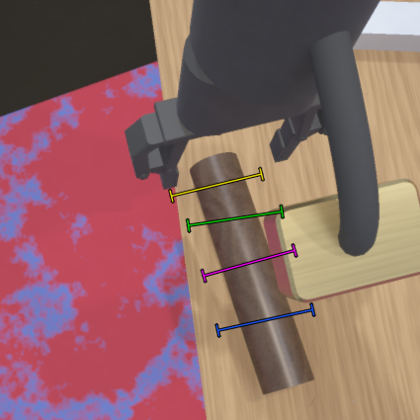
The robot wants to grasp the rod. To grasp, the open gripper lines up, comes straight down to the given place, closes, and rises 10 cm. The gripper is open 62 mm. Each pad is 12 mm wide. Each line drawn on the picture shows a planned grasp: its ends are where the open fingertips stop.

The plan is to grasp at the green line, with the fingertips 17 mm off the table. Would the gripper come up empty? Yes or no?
No
